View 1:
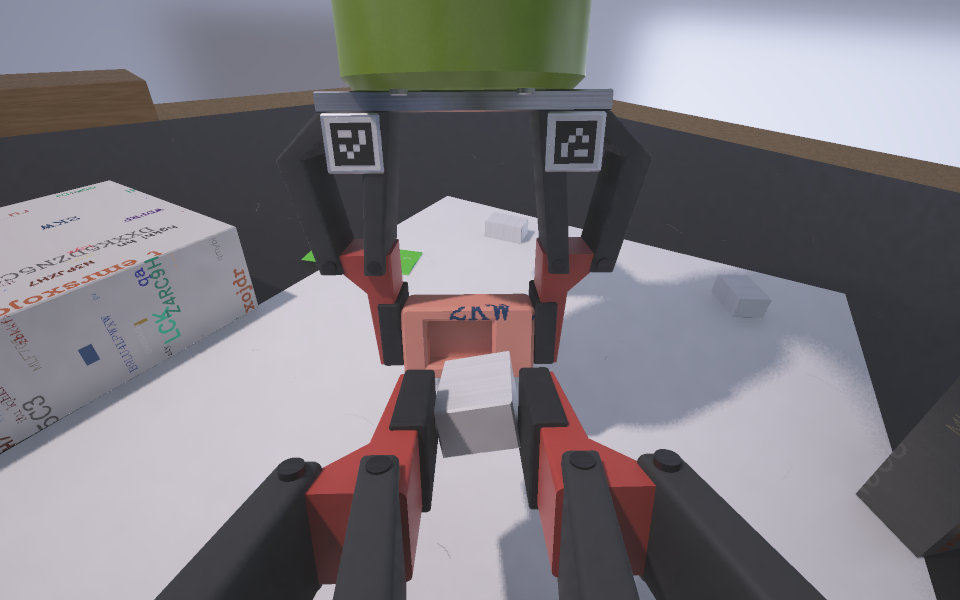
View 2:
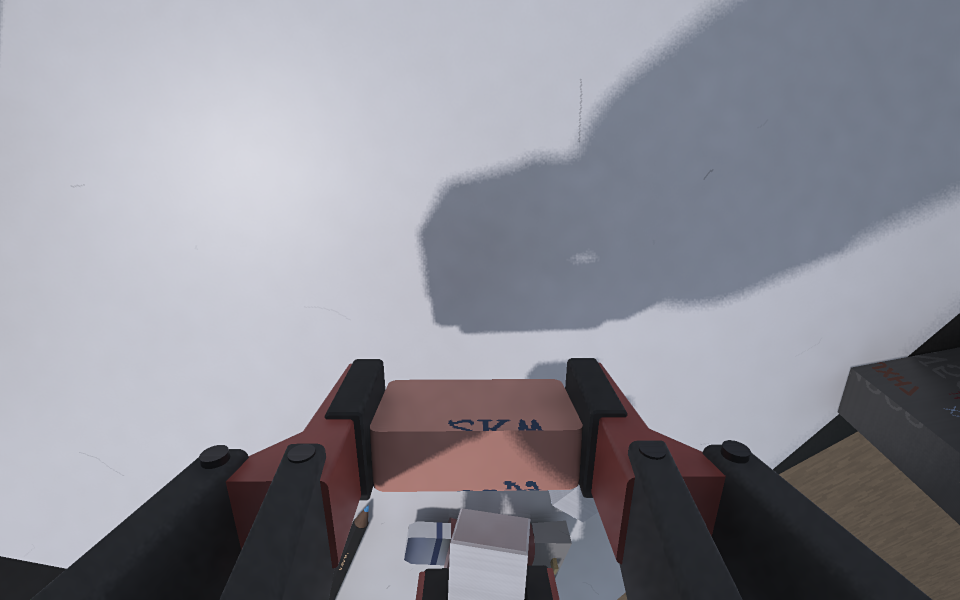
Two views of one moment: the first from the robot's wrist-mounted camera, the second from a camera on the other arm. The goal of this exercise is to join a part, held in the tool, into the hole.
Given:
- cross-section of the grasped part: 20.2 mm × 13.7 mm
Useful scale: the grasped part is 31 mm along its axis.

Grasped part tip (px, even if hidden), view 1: (481, 374)
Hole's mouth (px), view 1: (459, 344)
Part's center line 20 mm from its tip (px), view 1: (478, 408)
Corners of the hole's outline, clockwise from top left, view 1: (425, 322), (492, 321), (492, 365), (428, 366)
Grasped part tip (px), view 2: (492, 528)
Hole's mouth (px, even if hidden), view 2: (464, 459)
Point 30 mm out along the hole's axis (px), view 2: (464, 556)
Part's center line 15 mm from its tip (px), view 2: (489, 575)
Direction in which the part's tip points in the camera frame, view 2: [0.05, -0.97, -0.22]
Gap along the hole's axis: 21.9 mm
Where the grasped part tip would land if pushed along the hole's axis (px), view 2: (492, 456)
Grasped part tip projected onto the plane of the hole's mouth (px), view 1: (480, 346)
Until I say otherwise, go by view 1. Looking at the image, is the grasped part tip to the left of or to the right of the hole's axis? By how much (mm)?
Right, 7.5 mm
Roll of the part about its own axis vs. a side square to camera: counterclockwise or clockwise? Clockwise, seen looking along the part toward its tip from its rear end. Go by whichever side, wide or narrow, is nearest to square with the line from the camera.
Counterclockwise
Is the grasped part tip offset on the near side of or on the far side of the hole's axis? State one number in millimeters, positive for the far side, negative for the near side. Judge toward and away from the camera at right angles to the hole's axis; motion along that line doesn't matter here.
0.5
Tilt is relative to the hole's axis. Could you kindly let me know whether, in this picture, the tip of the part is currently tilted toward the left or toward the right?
The tip is tilted toward the right.
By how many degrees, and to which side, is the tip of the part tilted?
3° to the right
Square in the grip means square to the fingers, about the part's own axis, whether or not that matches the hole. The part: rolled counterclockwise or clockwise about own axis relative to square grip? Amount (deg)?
Counterclockwise, 10°
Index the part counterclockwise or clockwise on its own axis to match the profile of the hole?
Clockwise
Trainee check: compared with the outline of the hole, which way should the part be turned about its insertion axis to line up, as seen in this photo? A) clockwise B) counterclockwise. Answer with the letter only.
A
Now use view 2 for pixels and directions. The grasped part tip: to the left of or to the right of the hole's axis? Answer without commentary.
Right
